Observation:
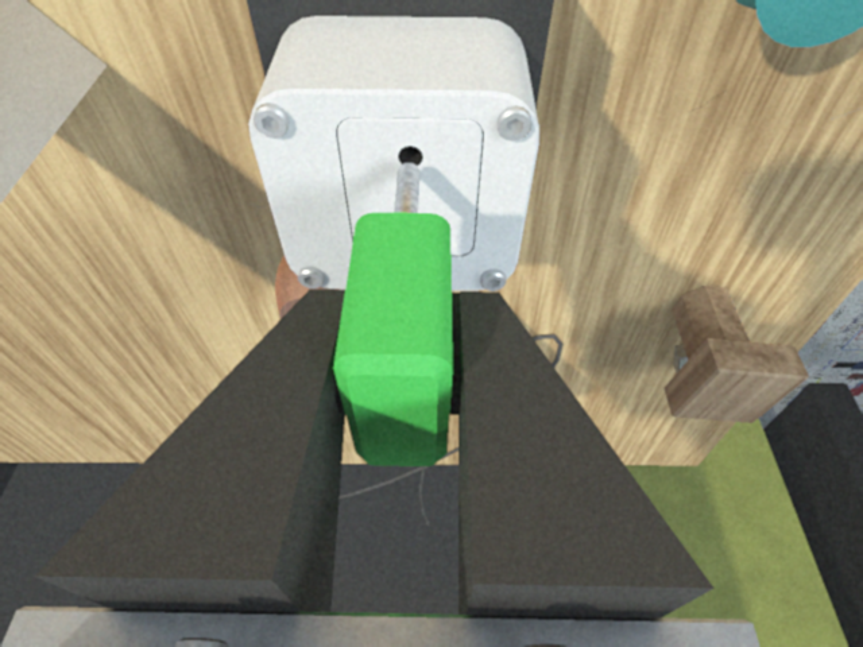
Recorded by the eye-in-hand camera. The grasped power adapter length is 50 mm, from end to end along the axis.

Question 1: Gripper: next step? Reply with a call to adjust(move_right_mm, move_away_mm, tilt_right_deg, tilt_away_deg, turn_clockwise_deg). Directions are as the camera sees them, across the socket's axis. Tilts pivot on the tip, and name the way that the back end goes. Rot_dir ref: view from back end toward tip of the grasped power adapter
adjust(0.1, 0.1, 0, 0, 0)

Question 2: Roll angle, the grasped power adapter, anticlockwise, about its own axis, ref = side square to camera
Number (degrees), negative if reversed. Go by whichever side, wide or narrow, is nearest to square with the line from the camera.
+5

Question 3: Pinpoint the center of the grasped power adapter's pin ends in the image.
[410, 210]

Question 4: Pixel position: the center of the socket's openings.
[411, 195]

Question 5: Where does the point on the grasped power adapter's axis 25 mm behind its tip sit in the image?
[404, 300]

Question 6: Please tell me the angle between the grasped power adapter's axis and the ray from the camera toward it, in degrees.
39°

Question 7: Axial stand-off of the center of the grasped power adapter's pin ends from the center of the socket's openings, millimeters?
4.8 mm

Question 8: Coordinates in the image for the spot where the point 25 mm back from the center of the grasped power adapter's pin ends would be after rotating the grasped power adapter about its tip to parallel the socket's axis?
[404, 300]

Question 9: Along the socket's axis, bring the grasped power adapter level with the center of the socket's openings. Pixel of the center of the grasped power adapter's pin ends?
[411, 195]

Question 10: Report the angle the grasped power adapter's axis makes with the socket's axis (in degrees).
0°
